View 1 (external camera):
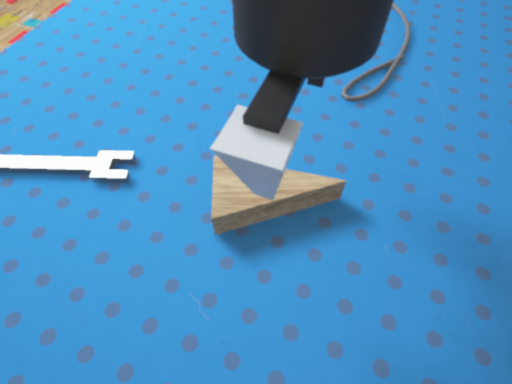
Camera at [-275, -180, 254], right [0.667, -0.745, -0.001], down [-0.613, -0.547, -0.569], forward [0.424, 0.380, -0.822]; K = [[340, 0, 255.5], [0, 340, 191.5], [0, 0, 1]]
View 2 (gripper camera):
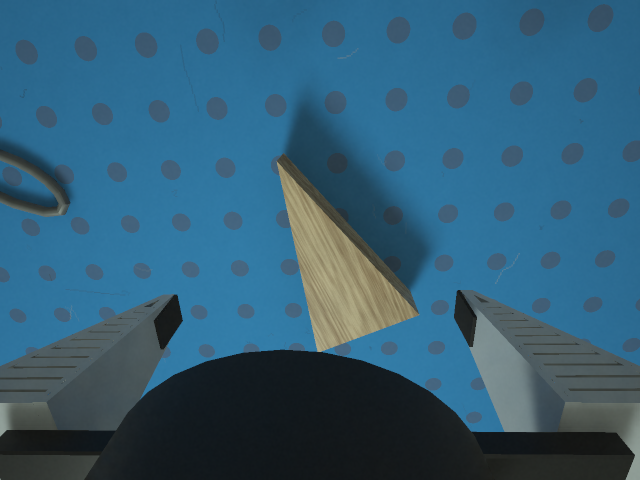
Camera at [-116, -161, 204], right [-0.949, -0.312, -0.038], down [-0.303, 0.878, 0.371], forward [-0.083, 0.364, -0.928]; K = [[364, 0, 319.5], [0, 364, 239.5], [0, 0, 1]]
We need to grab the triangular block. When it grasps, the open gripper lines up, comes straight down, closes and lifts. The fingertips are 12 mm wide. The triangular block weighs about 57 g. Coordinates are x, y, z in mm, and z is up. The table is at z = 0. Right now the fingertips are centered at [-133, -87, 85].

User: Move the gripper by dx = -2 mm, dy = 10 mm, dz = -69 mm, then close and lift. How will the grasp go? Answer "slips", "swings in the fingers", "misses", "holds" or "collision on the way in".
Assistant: holds

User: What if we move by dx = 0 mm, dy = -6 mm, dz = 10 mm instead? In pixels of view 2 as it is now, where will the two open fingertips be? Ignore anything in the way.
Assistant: [172, 307] and [472, 303]

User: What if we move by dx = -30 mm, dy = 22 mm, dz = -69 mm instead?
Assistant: [268, 289] and [448, 286]

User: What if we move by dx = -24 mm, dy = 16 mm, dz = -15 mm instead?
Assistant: [238, 334] and [477, 332]

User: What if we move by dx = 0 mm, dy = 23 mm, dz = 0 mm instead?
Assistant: [169, 353] and [427, 351]
